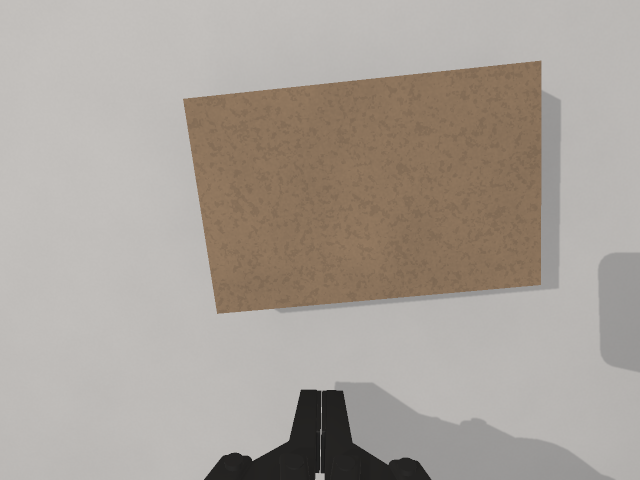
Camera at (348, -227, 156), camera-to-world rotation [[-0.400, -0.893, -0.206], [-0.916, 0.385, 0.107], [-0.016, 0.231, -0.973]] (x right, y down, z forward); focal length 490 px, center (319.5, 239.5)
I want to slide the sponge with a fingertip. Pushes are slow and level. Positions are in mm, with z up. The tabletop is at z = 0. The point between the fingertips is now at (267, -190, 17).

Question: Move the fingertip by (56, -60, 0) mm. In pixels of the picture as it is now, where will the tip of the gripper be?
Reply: (438, 171)

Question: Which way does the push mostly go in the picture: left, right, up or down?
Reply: up

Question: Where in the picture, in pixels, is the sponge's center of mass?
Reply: (365, 189)

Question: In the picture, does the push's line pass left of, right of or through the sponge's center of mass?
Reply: Right of it

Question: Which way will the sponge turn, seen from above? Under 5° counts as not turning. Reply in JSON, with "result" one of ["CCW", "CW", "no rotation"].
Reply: {"result": "CCW"}

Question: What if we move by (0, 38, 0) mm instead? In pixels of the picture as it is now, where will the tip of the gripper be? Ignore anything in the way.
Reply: (213, 450)
